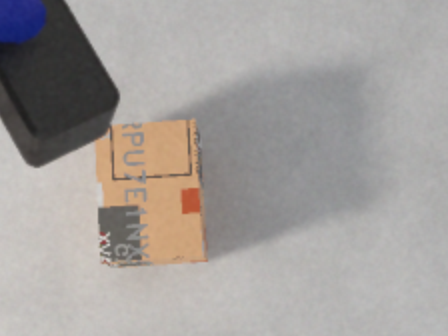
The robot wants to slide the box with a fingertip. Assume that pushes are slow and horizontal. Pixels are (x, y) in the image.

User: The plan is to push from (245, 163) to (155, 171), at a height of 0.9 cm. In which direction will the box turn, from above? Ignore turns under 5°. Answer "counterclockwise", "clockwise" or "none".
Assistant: counterclockwise

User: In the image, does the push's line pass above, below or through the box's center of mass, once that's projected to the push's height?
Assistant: Above it

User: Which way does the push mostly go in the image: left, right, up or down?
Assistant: left
